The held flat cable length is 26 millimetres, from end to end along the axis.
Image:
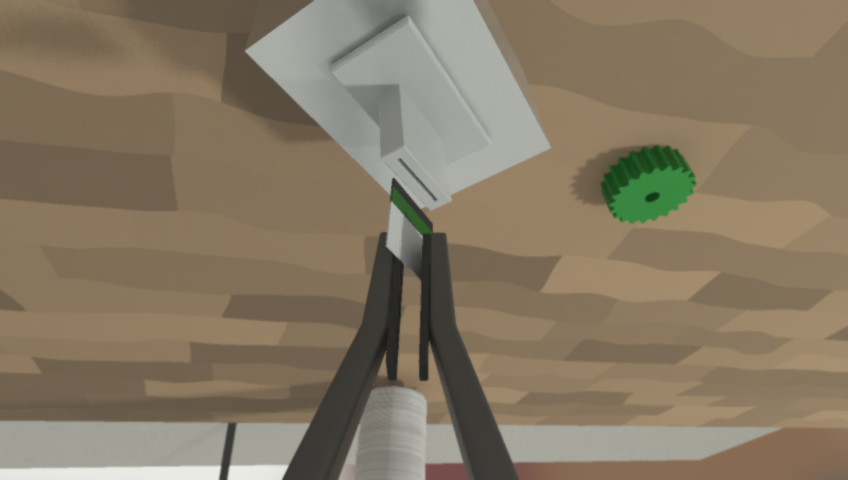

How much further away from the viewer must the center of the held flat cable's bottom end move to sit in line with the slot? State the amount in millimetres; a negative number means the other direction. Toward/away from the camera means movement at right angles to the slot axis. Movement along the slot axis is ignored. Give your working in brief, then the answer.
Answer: Leading end at (413, 202), slot at (418, 181)
Gap along the axis ≈ 10.3 mm
Pushed straight in, it lands at (411, 178)
Its miss has a component of 3.7 px toward the viewer
Scale that way ≈ 2.26 px/mm
Offset = 3.7 / 2.26 = 1.6 mm
Final answer: 1.6
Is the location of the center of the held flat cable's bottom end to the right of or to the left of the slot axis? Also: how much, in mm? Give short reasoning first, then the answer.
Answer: Leading end at (413, 202), slot at (418, 181)
Gap along the axis ≈ 10.3 mm
Pushed straight in, it lands at (411, 178)
Its miss has a component of 6.3 px to the left
Scale that way ≈ 3.16 px/mm
Offset = 6.3 / 3.16 = 2.0 mm
Final answer: left, 2.0 mm
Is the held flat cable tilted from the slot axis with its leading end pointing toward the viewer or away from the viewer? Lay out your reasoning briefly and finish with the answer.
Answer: Leading end at (413, 202)
20 mm back along its center line: (411, 252)
If it were straight, that would be at (418, 255)
The difference has a component of 3.6 px toward the viewer
At about 2.16 px/mm, that's 3.6 / 2.16 = 1.7 mm
Its rear end leans asin(1.7 / 20) = 5° that way, so its leading end points away from the viewer
Final answer: away
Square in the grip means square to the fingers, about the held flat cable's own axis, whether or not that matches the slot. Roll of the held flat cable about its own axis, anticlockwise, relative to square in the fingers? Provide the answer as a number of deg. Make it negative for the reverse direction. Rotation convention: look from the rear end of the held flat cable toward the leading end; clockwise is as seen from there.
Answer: 31
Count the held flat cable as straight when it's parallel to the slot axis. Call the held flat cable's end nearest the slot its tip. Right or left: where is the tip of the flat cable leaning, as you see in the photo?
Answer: right
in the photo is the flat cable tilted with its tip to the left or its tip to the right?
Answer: right
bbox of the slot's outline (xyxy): [396, 158, 437, 201]
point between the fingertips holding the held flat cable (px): (413, 243)
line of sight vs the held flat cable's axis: 43°
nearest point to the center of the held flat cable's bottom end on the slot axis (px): (420, 205)
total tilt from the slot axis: 7°
